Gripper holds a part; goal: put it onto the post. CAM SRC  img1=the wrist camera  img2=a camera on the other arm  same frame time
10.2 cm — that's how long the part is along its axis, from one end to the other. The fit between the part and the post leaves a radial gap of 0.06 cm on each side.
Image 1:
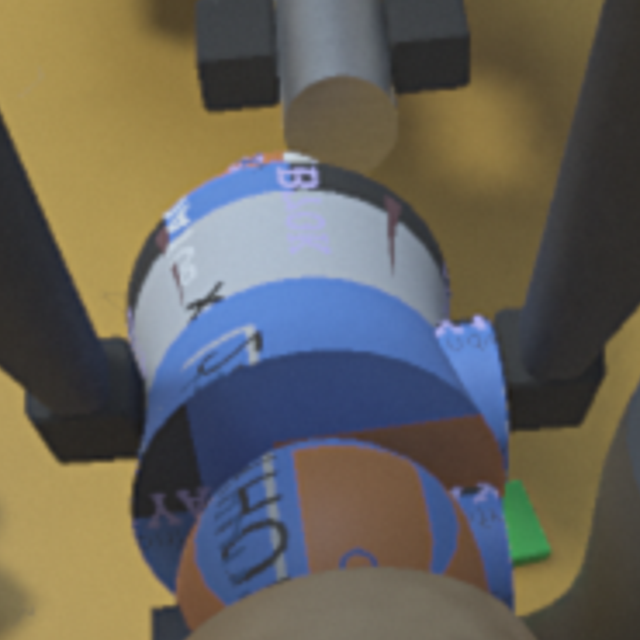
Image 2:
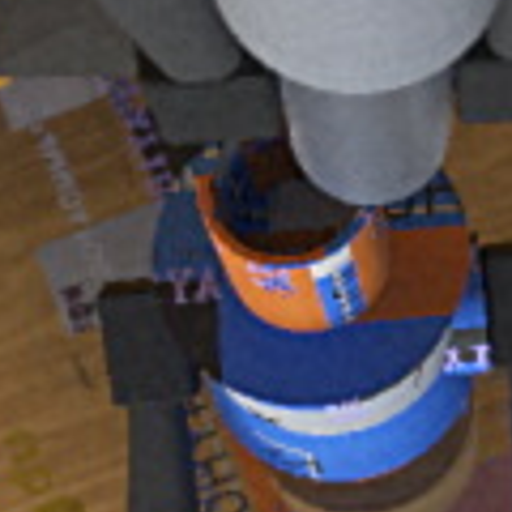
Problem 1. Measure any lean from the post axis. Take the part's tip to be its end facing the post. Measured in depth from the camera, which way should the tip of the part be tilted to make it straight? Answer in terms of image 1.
Toward the camera

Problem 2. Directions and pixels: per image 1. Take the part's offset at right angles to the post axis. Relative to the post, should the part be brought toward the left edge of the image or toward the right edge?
It should be brought toward the right edge.

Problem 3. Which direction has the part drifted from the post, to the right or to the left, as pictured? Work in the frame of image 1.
It has drifted to the left.

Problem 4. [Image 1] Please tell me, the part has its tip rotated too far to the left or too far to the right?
Too far to the left.
